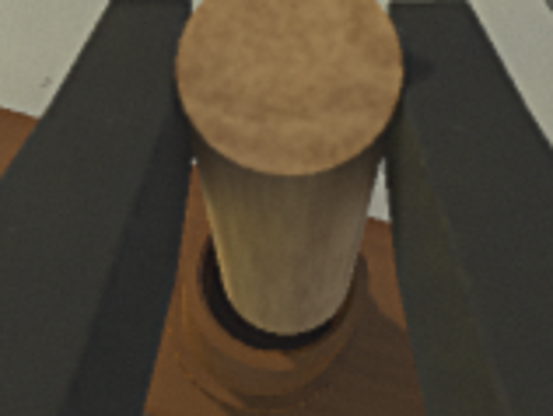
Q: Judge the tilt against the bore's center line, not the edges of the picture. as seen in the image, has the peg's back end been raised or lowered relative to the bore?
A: it's been lowered.
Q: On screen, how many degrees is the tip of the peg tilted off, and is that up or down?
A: 2°, up
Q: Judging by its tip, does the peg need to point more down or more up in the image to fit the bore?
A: down
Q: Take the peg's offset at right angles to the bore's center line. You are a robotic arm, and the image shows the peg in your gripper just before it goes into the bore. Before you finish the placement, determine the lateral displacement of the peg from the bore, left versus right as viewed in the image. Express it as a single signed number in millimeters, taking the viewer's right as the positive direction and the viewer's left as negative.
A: +1 mm
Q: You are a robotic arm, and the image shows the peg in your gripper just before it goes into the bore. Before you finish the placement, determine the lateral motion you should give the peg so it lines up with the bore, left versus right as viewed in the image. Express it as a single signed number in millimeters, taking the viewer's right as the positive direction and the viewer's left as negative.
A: -1 mm
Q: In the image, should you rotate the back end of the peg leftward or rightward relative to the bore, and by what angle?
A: Rightward, 4°
